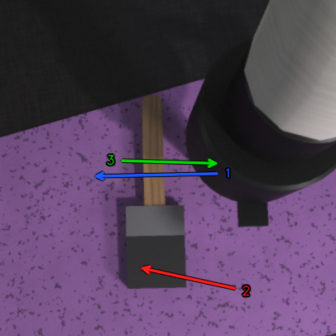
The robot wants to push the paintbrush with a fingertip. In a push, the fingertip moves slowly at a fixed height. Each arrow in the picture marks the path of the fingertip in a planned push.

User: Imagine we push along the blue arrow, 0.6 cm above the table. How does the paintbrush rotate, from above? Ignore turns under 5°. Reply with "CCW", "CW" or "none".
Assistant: CCW
